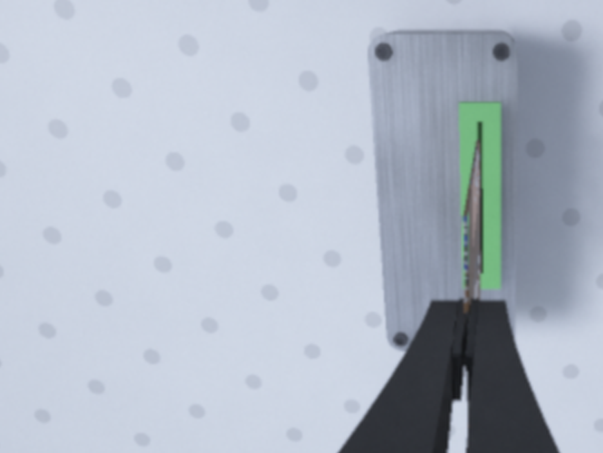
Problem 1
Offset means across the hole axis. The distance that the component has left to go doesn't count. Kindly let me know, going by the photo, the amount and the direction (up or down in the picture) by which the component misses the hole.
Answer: Down, 2 mm
